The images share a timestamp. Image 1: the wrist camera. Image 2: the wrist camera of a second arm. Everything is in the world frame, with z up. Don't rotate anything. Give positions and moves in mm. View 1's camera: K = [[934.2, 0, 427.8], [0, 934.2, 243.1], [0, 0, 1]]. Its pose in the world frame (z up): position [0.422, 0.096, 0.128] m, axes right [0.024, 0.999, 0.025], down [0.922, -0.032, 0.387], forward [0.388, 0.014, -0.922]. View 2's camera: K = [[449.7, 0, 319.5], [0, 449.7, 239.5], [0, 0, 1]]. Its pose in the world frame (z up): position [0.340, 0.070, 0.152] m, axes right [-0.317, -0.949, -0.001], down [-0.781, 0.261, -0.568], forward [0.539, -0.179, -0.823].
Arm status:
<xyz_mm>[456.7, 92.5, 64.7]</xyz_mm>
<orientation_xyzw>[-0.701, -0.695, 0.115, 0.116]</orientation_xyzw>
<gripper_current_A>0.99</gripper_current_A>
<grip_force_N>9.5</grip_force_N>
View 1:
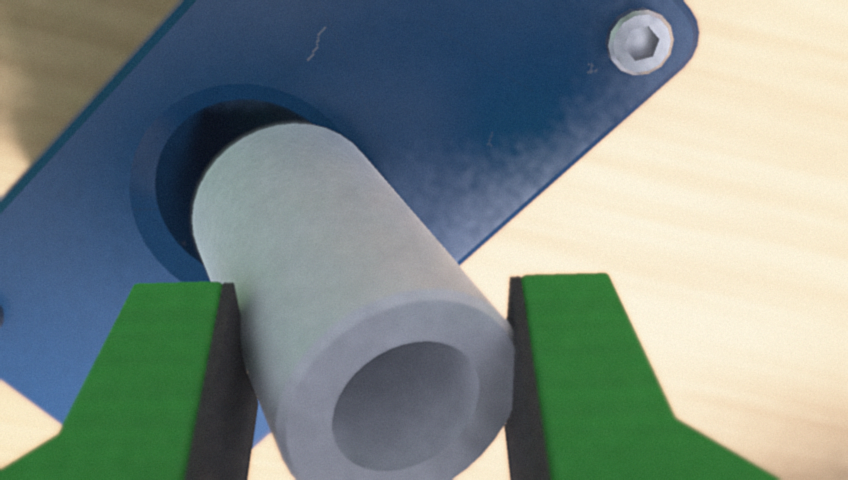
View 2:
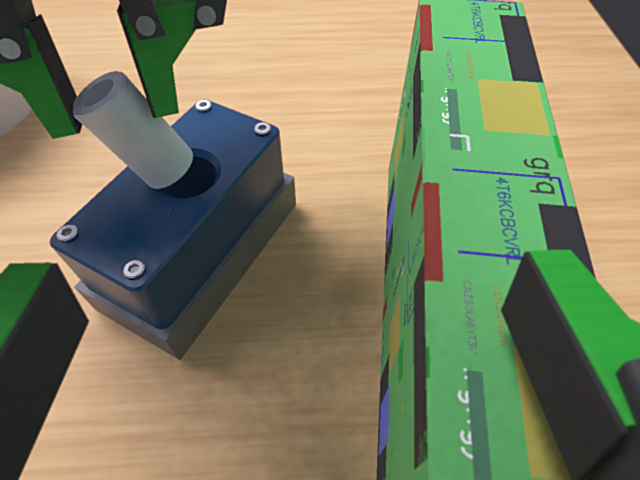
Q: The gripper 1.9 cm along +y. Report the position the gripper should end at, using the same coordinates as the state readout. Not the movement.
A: [456.7, 111.5, 64.7]

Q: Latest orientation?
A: [-0.701, -0.695, 0.115, 0.116]

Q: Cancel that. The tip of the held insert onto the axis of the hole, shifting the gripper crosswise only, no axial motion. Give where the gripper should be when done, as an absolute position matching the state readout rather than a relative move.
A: [456.8, 88.0, 64.7]
